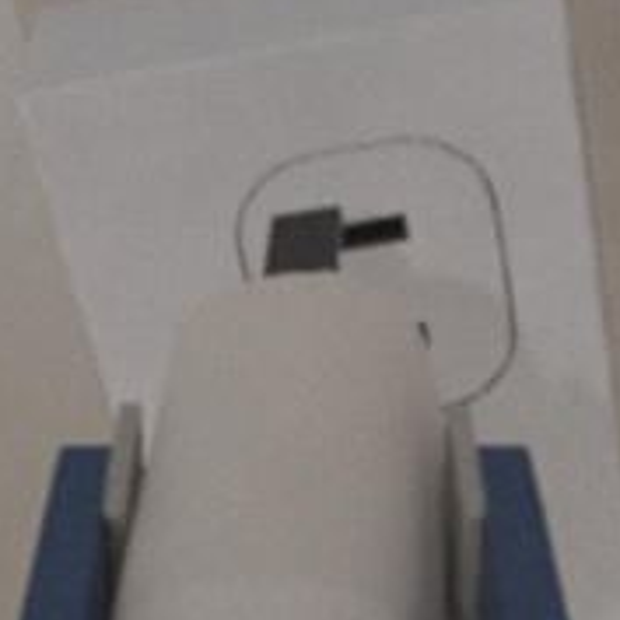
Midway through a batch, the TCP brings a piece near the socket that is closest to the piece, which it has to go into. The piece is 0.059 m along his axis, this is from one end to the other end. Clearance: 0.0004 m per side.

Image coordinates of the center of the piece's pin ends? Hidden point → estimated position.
[322, 274]
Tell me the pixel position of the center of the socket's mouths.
[379, 288]
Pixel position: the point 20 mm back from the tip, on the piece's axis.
[309, 401]
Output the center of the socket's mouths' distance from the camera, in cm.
17.9 cm
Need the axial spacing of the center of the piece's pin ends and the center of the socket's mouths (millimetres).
11.1
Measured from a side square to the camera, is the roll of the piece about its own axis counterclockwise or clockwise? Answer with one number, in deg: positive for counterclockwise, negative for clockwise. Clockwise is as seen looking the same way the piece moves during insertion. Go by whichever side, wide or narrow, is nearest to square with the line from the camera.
17
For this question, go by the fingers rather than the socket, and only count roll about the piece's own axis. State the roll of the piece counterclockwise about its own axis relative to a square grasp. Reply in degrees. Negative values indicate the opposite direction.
13
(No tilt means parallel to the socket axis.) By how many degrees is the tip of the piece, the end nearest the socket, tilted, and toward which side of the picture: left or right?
5° to the right
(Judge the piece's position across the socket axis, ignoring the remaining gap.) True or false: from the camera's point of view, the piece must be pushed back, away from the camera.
True
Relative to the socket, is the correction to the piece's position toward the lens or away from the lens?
Away from the lens
